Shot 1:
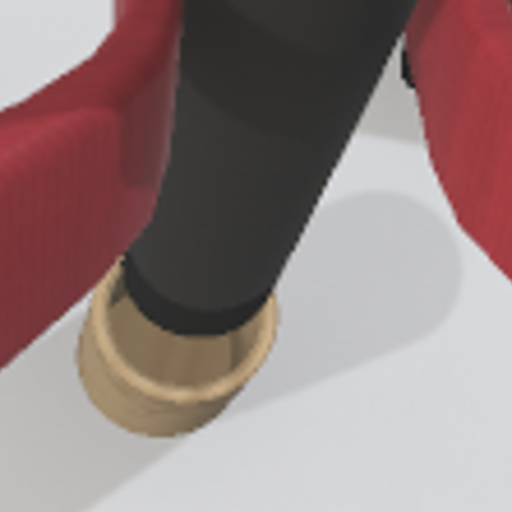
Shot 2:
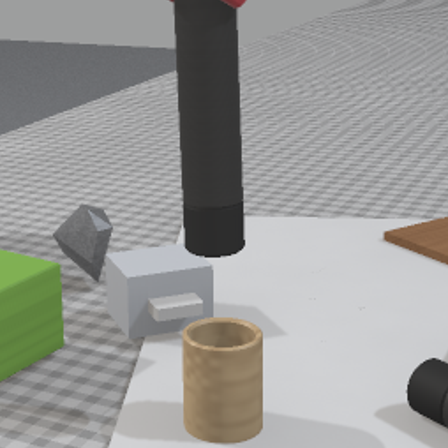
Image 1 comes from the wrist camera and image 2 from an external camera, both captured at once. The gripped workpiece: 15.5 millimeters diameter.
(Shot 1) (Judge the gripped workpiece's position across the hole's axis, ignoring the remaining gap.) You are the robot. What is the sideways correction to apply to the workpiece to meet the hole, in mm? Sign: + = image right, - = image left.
+1.7 mm
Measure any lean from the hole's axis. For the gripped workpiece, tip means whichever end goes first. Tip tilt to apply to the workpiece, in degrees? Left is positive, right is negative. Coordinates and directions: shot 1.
+3°
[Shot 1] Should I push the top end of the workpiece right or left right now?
Right
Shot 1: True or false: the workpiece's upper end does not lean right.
true
